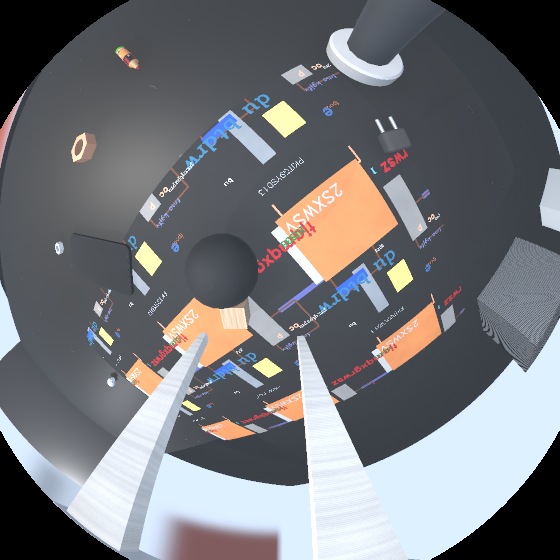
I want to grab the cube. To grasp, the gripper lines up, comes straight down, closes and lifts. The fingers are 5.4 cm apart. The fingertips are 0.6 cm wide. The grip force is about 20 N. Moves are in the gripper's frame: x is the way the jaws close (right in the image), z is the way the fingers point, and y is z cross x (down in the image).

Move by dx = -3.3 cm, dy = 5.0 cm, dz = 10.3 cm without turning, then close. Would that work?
Yes.

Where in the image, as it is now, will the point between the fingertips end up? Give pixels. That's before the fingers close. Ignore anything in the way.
(237, 314)
